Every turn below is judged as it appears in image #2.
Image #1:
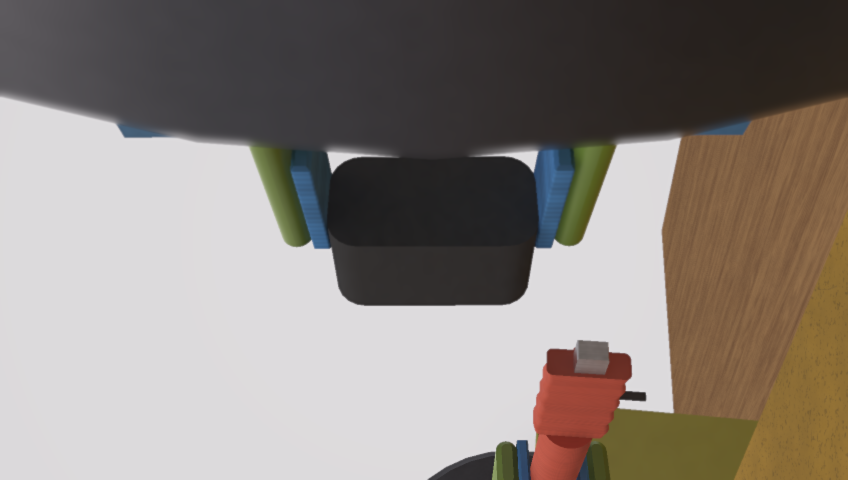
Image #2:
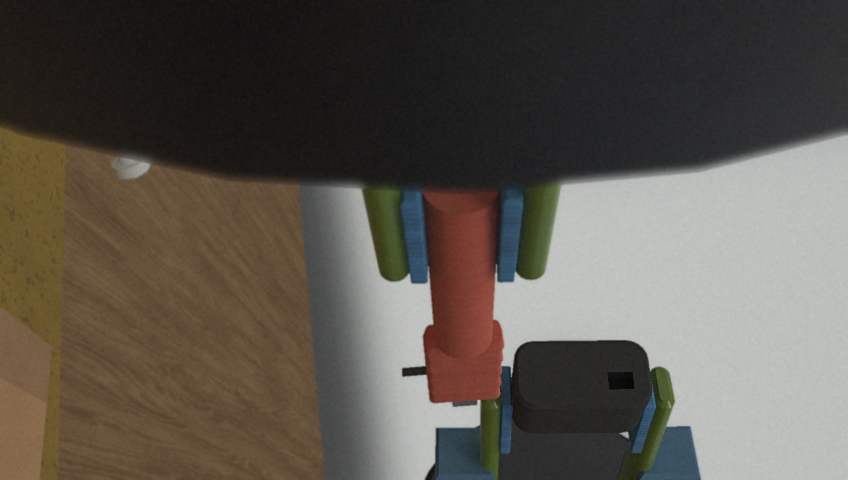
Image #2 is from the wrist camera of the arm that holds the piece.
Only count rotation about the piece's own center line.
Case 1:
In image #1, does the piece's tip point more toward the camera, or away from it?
Toward
